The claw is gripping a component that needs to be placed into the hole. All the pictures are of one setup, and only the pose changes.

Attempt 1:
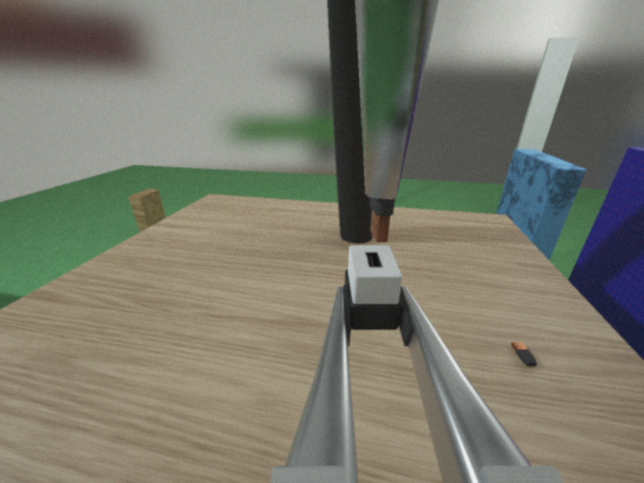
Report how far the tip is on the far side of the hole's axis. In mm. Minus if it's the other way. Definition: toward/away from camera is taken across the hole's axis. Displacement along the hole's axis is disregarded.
8.3
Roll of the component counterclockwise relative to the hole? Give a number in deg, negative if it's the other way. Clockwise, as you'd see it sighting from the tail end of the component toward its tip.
4
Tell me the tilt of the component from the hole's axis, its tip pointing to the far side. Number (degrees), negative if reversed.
0

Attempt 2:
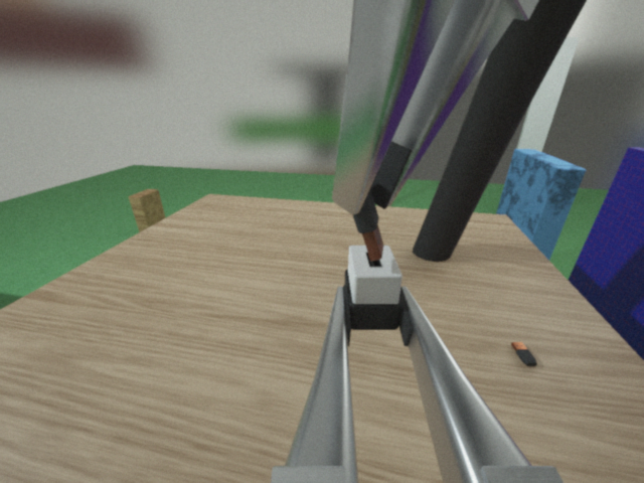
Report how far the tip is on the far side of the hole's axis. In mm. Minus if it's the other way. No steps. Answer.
-4.4
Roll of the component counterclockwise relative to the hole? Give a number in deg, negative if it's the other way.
-14
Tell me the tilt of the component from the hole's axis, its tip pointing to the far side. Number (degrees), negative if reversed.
-1

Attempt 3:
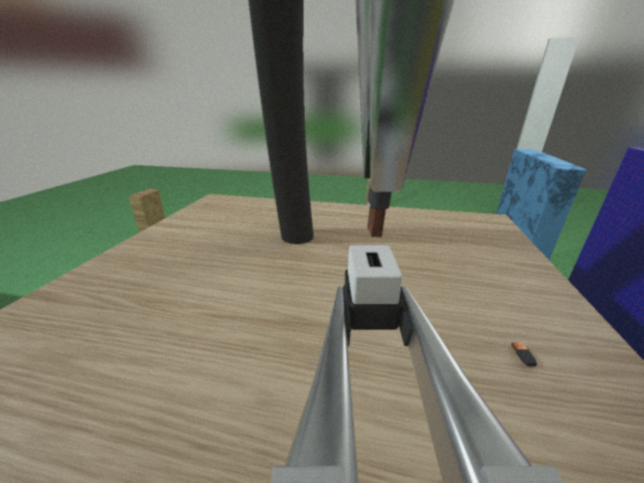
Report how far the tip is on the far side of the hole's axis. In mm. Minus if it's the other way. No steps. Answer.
7.1
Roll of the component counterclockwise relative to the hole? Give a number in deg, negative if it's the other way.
0
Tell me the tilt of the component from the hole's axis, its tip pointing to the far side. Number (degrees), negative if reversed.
-6

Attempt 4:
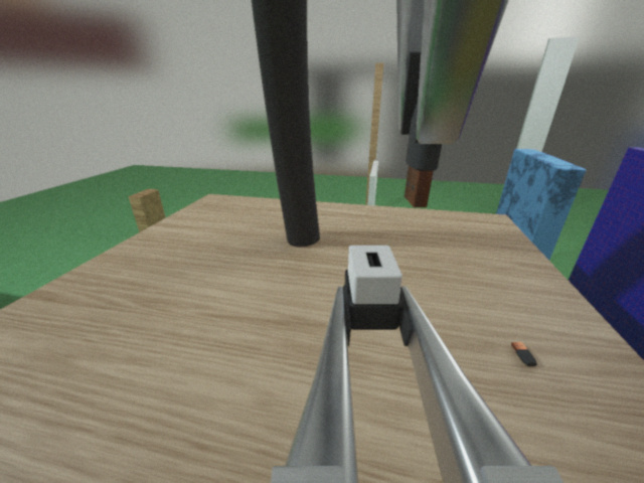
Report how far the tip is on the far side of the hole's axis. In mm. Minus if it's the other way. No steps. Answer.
-8.7
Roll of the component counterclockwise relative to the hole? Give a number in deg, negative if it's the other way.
0
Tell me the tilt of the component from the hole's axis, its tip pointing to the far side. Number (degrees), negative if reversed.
-2

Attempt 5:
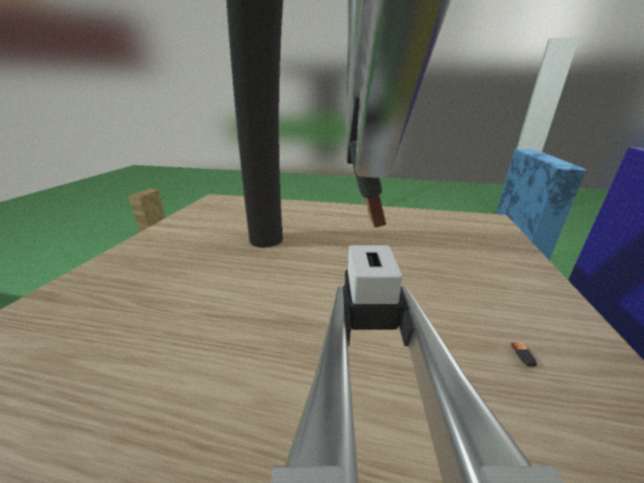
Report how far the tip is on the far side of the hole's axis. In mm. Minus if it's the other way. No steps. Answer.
-1.8
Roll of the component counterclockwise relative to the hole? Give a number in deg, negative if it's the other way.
1
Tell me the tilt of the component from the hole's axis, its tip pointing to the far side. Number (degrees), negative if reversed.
-3

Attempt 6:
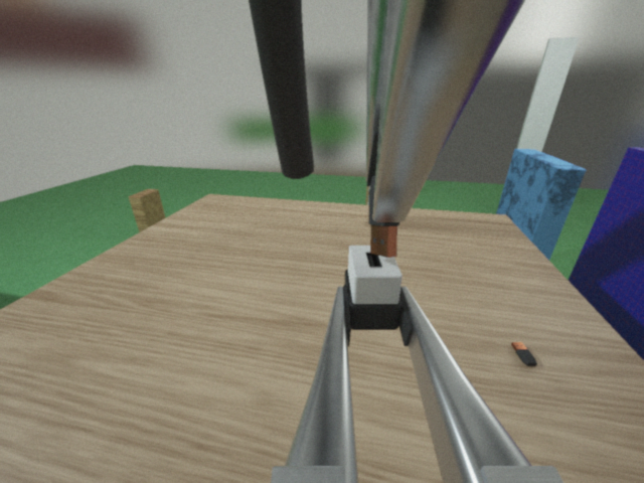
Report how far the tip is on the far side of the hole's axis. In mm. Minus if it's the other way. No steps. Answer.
-3.8
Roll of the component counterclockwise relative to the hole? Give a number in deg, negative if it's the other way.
23
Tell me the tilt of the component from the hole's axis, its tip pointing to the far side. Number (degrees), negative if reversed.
-20

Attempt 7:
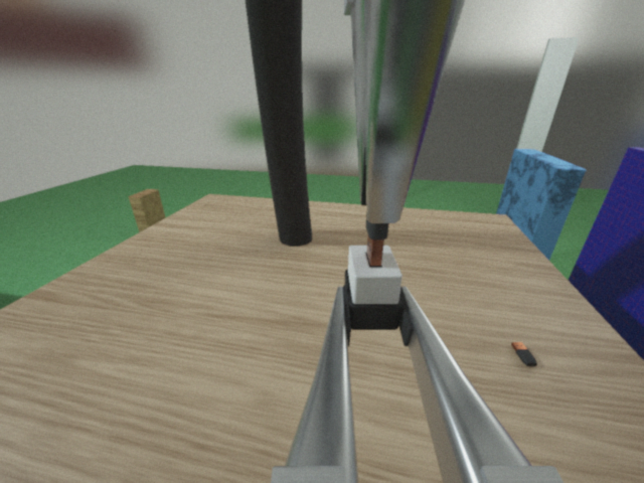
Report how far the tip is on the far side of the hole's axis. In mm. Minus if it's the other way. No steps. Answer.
0.0
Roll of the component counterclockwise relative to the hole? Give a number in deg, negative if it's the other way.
0
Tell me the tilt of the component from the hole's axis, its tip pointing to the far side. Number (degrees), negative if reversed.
0

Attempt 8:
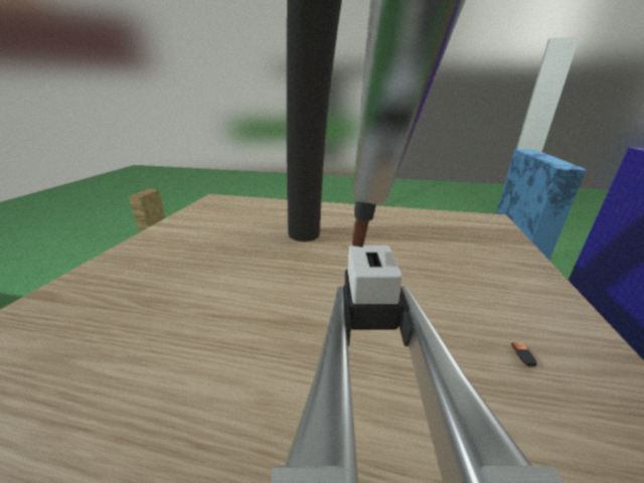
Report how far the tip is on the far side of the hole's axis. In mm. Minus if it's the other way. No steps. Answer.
0.8
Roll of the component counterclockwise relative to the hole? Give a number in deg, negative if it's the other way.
-6
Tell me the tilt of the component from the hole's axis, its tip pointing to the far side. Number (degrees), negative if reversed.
2
